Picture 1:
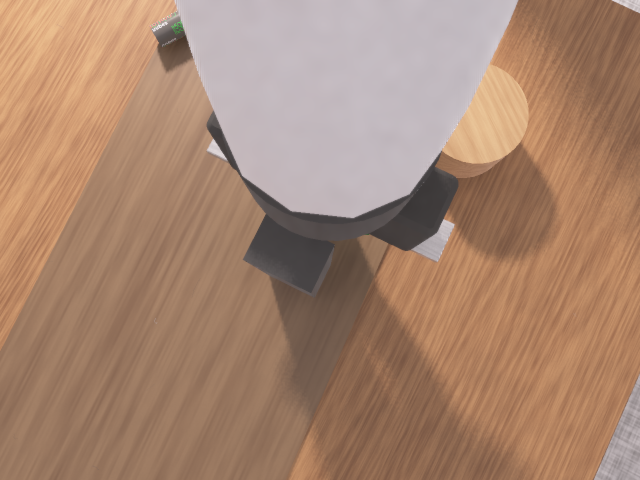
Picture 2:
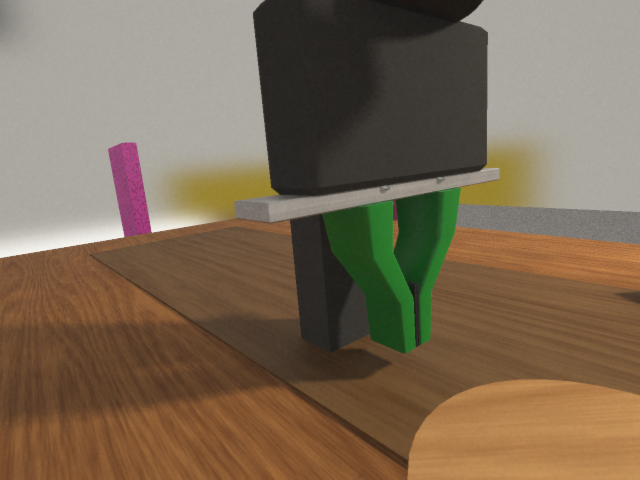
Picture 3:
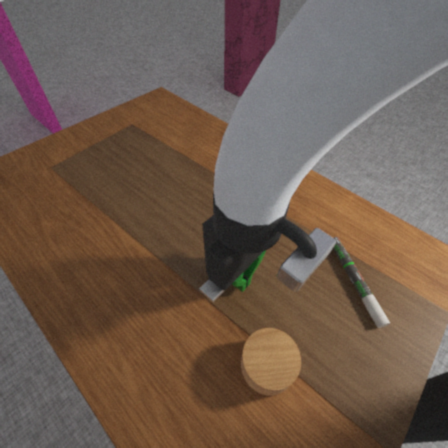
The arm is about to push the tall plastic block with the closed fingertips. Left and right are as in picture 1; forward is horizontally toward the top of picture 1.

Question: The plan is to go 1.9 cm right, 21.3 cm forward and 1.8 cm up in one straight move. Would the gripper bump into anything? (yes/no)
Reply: no
